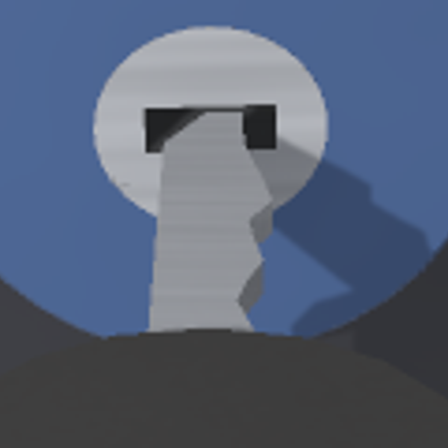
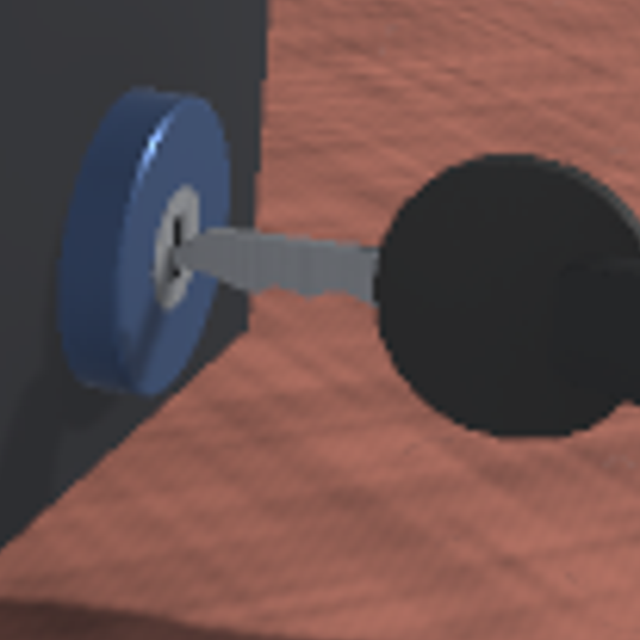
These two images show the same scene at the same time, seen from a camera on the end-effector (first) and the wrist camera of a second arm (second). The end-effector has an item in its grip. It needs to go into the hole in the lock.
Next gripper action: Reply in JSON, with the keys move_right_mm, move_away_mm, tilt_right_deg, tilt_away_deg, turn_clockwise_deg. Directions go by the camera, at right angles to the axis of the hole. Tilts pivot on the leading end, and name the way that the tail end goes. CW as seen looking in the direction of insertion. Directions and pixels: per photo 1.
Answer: {"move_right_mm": -0.7, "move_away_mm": 0.1, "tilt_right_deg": 3, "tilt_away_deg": 0, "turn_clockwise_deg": -1}
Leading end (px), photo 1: (224, 128)
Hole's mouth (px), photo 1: (210, 128)
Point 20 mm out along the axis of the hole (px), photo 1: (215, 355)
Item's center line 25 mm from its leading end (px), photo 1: (207, 418)
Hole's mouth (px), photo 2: (176, 248)
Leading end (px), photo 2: (178, 255)
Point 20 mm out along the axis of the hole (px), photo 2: (377, 282)
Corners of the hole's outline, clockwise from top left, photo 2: (173, 218), (183, 210), (180, 277), (169, 285)
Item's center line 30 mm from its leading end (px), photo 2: (482, 293)
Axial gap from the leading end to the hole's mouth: 0.2 mm
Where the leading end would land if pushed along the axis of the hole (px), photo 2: (176, 254)
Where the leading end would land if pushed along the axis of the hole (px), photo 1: (224, 126)
